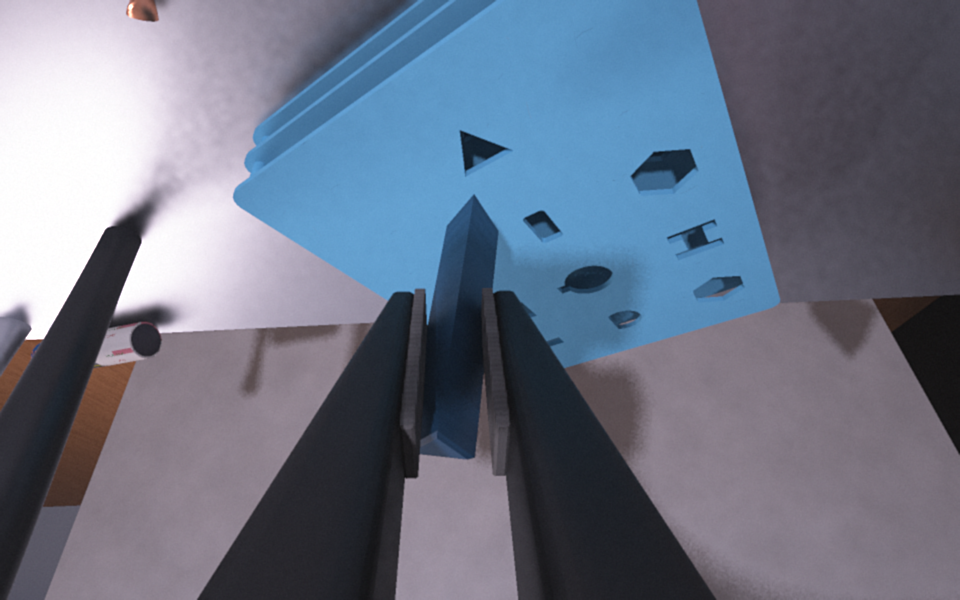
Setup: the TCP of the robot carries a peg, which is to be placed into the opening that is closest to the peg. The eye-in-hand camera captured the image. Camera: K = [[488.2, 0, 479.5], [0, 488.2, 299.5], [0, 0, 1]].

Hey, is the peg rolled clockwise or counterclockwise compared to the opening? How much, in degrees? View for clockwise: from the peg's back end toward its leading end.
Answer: clockwise, 36 degrees
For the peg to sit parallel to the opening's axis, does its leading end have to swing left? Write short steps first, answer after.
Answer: Leading end at [473, 215]
50 mm back along its center line: [448, 381]
If it were straight, that would be at [479, 388]
The difference has a component of 30.3 px left
At about 4.69 px/mm, that's 30.3 / 4.69 = 6.5 mm
Its back end leans asin(6.5 / 50) = 7° that way, so its leading end points right
So: yes
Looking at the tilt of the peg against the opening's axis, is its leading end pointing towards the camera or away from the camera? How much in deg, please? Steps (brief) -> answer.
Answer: If it were straight, the peg would be seen about 47° from end-on
It's seen about 44° from end-on
Its back end leans 47 - 44 = 3° towards the camera, so its leading end points away from the camera
So: away, 3 degrees
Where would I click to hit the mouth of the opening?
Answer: [479, 153]
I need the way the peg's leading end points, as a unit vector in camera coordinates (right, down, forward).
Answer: [0.10, -0.80, 0.59]
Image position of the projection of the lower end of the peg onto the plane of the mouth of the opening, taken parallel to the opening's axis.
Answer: [471, 153]
